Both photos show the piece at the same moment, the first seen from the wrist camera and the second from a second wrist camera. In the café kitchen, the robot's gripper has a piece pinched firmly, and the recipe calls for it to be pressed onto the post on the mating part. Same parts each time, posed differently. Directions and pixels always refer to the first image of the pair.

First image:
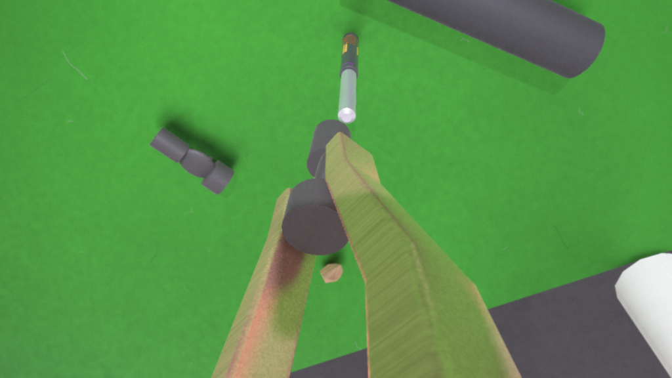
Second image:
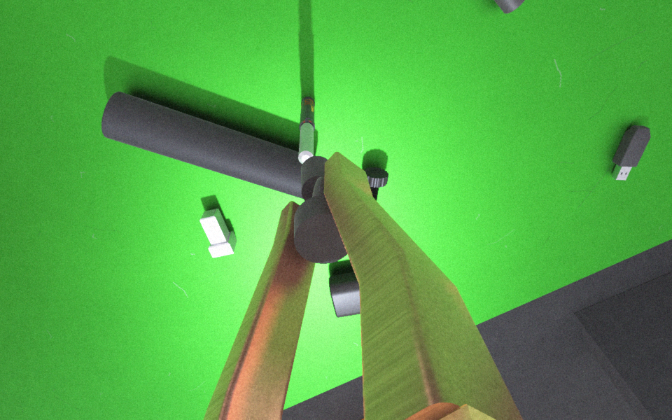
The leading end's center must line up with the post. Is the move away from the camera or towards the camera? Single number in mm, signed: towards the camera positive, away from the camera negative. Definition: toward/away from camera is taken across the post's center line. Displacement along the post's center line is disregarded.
0.8
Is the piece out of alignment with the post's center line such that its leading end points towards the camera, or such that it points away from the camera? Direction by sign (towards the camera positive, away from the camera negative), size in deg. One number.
1
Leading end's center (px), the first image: [332, 135]
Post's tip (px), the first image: [346, 117]
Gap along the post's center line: 13.7 mm

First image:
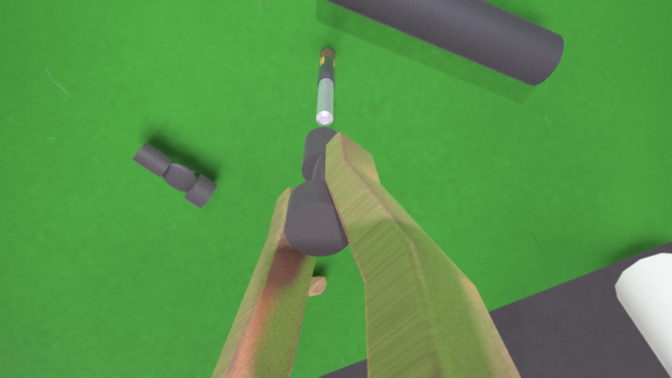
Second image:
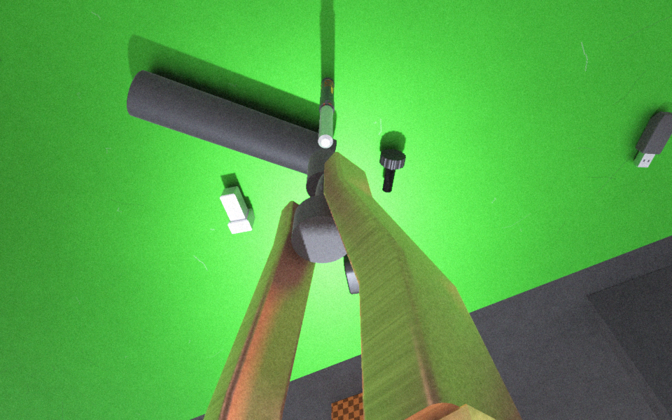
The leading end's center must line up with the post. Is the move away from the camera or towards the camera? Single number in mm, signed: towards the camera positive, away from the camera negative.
0.0
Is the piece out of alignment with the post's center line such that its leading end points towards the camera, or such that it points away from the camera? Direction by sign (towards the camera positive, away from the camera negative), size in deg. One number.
0
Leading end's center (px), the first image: [323, 143]
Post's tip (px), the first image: [324, 120]
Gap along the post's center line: 21.2 mm

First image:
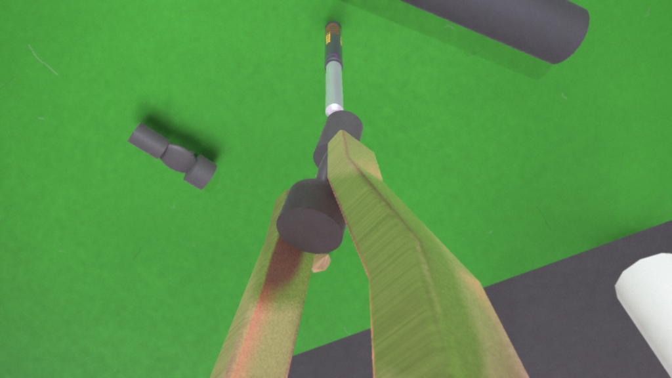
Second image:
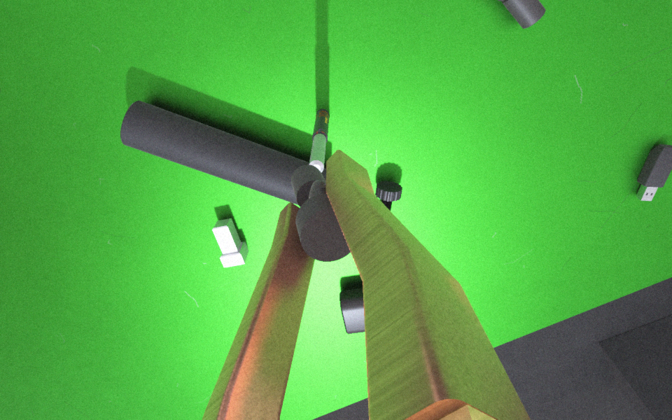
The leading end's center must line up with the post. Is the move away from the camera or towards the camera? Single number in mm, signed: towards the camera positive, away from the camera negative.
-0.9
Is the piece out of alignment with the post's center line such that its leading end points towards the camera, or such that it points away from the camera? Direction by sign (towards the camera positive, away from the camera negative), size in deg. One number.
4
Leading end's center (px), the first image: [344, 125]
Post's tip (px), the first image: [334, 113]
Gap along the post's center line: 10.8 mm

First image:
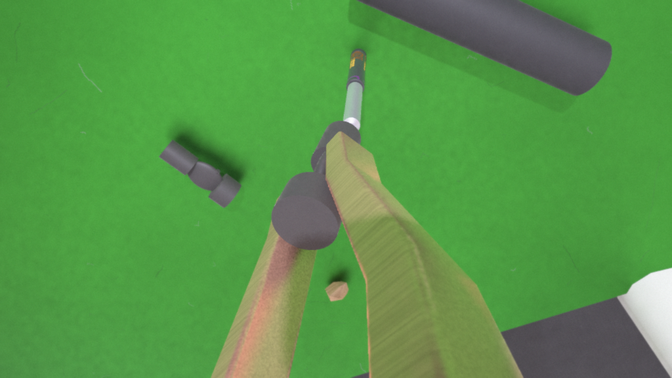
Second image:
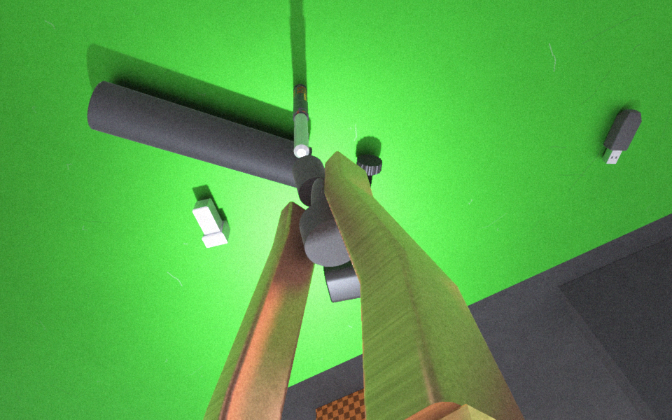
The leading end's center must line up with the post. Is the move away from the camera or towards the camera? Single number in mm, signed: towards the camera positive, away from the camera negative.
-1.7
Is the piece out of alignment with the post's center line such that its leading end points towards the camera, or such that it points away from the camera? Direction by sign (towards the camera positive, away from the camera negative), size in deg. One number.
1
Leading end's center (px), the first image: [342, 137]
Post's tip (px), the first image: [351, 127]
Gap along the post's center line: 13.0 mm

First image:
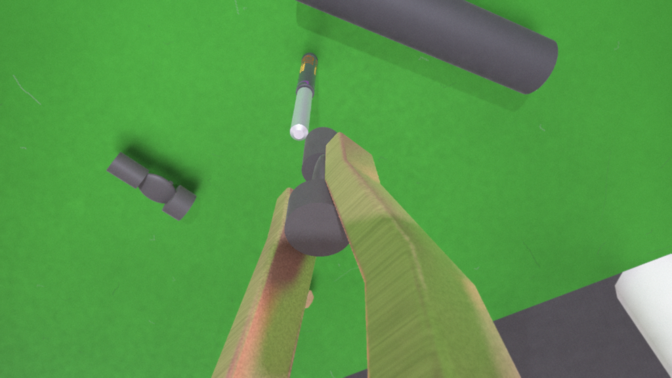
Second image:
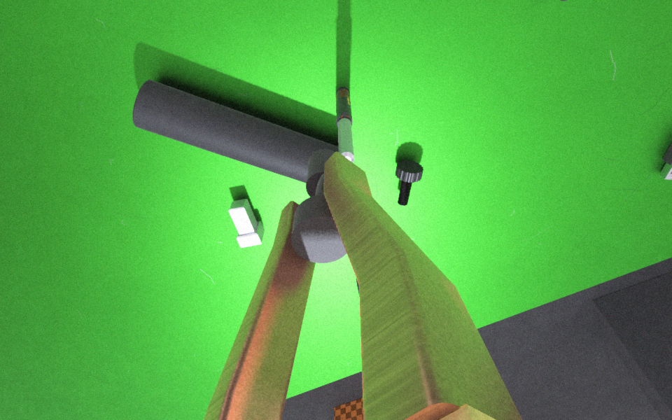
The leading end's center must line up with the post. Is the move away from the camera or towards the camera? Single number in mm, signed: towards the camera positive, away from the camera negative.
0.1
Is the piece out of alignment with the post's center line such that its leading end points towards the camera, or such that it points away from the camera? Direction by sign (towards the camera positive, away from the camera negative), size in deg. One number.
0
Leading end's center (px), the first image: [323, 143]
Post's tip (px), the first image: [298, 134]
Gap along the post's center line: 5.1 mm
